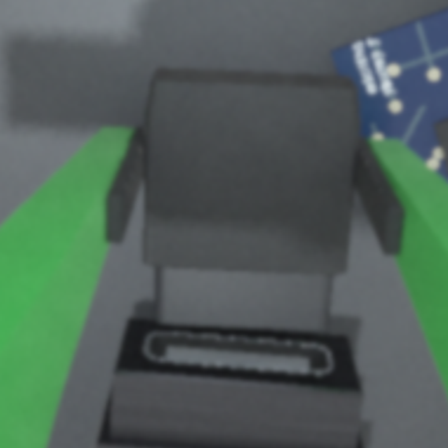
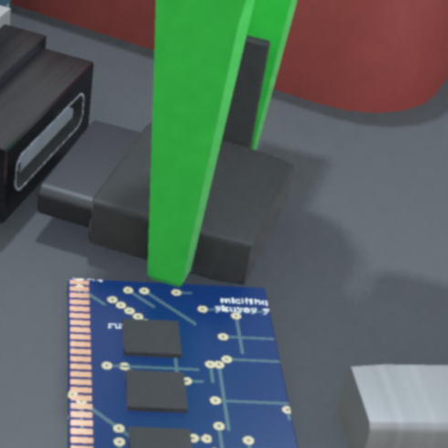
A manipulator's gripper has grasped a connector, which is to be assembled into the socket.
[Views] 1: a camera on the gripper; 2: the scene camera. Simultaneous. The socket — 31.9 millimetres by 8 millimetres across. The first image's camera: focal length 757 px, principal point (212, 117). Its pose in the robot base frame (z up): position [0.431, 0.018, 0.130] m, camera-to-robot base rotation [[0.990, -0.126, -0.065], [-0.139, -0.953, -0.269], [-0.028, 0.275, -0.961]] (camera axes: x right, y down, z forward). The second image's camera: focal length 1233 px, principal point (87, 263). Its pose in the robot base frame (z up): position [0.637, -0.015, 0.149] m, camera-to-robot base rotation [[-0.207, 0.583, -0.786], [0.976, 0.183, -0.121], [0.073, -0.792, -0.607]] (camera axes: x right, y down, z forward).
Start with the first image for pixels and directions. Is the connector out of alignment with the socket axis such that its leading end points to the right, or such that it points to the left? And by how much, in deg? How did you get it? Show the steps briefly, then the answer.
Leading end at (241, 317)
30 mm back along its center line: (249, 159)
If it were straight, that would be at (256, 159)
The difference has a component of 7.3 px to the left
At about 5.94 px/mm, that's 7.3 / 5.94 = 1.2 mm
Its tail end leans asin(1.2 / 30) = 2° that way, so its leading end points to the right
Final answer: 2° right
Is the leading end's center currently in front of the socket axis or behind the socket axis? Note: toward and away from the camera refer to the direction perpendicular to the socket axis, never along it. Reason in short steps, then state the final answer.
The first image: leading end at (241, 317), socket at (238, 352)
The second image: leading end at (67, 164), socket at (51, 140)
Let g be the gap along the axis, d the offset away from the first image's camera, and s the offset to the right in the first image
s ≈ -0.1 mm
In the first image it looks 6.0 mm out along the axis: 0.84 g + 0.54 d = 6.0
In the second image it looks 3.9 mm across the axis (down is positive): 0.86 d + 0.51 s = 3.9
Solving: g = 4.2 mm, d = 4.6 mm
Final answer: Behind
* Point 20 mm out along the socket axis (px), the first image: (248, 248)
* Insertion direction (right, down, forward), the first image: [-0.08, 0.96, 0.28]
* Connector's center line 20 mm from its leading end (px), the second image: (157, 190)
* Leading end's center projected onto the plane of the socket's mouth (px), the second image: (49, 159)
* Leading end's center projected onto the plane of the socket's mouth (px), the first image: (239, 337)
